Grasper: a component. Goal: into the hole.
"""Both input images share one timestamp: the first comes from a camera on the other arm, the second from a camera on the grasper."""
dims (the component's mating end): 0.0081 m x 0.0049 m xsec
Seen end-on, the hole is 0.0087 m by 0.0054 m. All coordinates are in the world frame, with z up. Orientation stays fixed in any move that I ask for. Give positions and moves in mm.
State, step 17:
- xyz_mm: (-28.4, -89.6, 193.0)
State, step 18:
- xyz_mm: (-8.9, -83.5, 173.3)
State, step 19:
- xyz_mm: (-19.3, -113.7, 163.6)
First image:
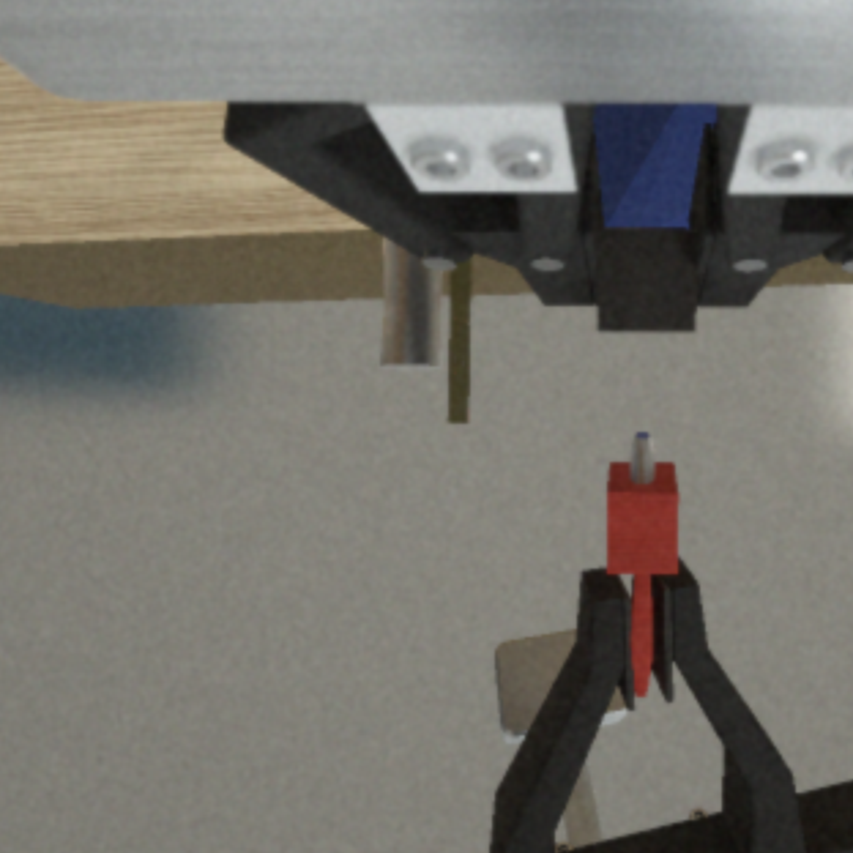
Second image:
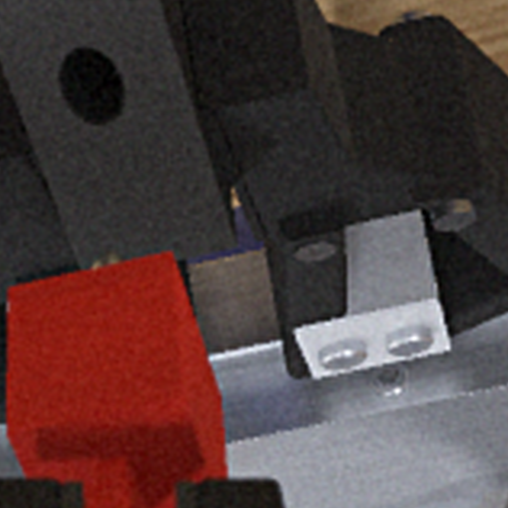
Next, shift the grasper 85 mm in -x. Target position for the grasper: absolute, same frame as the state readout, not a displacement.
(-104.3, -113.7, 163.6)

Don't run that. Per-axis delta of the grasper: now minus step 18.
(-10.4, -30.2, -9.7)
